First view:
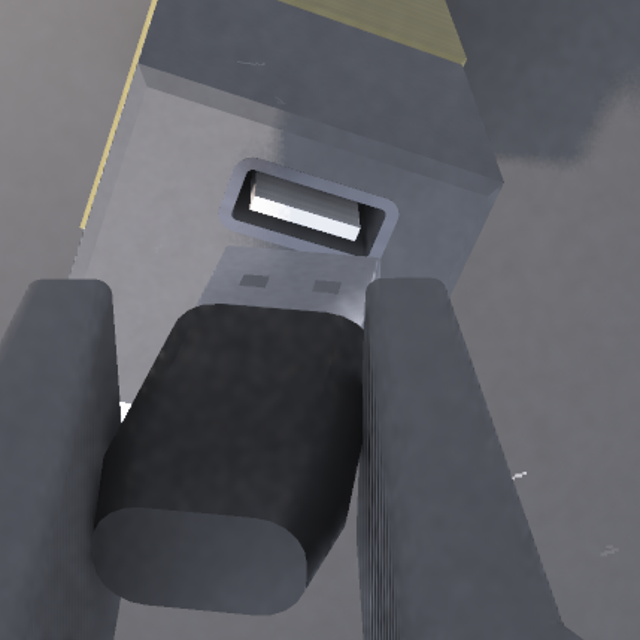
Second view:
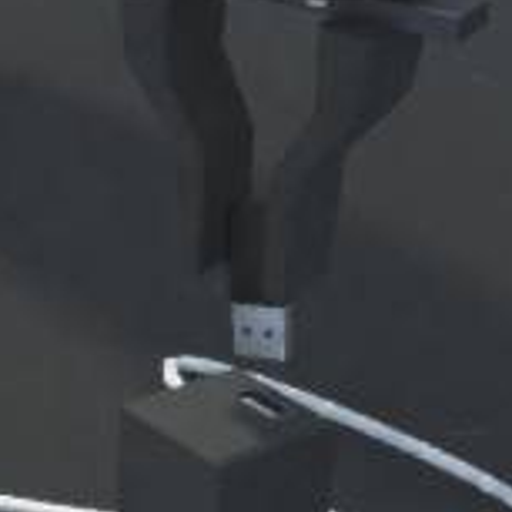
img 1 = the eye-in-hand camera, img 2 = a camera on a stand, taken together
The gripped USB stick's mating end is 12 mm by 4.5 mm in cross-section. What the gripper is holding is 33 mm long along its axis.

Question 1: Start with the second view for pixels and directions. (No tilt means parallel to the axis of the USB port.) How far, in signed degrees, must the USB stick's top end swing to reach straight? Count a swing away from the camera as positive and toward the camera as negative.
-8°
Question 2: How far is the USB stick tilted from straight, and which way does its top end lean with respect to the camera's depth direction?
8 degrees, top end away from the camera
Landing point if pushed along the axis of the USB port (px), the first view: (301, 210)
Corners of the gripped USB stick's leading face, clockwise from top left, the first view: (226, 243), (381, 256), (379, 308), (226, 295)
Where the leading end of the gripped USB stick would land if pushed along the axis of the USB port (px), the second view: (260, 401)
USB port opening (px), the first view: (309, 214)
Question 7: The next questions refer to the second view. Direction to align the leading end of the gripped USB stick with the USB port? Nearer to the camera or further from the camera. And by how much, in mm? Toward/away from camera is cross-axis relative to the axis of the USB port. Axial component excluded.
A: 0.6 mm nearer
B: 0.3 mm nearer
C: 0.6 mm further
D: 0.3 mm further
A
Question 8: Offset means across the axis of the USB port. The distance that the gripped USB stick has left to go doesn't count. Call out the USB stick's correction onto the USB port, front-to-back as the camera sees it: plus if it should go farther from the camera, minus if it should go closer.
-0.6 mm
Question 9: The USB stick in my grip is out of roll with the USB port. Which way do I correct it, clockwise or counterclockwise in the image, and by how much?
Clockwise, by 19°.
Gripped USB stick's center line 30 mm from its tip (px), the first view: (212, 524)
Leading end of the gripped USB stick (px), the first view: (303, 276)
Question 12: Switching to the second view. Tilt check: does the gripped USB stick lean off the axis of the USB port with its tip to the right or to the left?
Right
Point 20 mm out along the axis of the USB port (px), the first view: (313, 345)
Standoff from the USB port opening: 11.0 mm
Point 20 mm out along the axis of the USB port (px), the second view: (269, 317)
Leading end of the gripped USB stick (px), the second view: (264, 355)
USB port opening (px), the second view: (262, 402)
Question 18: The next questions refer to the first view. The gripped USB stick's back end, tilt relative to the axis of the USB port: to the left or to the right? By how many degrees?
Left, 10 degrees
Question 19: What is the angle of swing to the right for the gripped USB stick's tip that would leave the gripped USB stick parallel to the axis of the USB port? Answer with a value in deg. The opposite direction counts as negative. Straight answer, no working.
-10
